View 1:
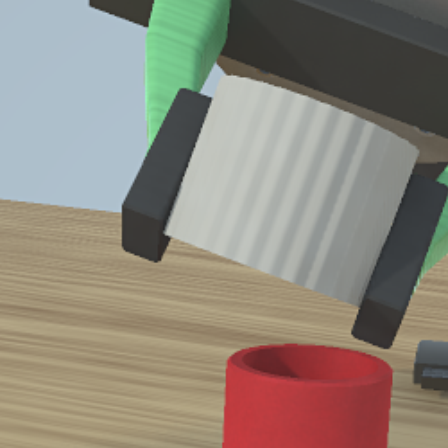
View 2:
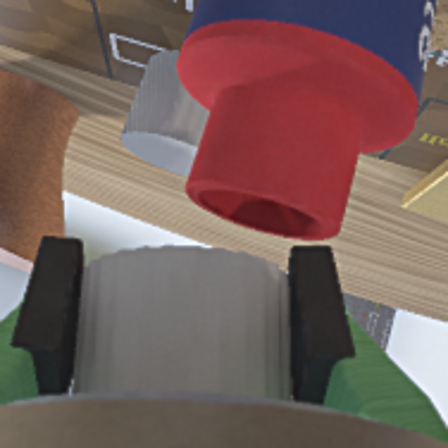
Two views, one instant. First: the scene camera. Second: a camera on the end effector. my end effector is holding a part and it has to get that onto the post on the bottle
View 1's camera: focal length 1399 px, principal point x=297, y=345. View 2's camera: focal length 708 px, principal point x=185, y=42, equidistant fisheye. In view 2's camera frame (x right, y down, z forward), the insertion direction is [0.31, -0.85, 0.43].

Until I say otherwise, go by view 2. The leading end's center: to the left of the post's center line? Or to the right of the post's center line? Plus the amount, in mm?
left, 9.1 mm
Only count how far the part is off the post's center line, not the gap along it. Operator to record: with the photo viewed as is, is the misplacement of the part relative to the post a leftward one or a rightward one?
Leftward
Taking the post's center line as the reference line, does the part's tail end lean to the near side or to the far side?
near side
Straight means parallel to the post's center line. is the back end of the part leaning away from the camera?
no
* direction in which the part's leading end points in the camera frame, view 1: [-0.35, 0.94, 0.05]
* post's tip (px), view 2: x=260, y=214
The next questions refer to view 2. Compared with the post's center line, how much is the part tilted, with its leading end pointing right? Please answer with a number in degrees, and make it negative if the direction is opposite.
-16
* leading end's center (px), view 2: x=185, y=282
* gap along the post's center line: 15.5 mm
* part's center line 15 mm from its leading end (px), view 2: x=182, y=364
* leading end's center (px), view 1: x=262, y=270
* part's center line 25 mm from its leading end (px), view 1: x=313, y=132
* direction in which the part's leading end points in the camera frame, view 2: [0.03, -0.79, 0.62]
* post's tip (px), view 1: x=310, y=362
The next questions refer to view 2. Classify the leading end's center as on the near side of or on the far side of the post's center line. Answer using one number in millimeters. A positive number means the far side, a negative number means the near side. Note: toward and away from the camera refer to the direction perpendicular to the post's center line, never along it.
1.0
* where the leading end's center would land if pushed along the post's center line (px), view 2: x=212, y=201
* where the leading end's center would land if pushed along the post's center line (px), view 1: x=257, y=359
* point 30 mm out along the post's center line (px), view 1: x=320, y=189
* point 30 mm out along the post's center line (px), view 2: x=209, y=375
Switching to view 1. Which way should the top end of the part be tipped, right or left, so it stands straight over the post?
It should be tipped left.
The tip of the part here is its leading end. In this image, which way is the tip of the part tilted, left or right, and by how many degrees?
Left, 17 degrees
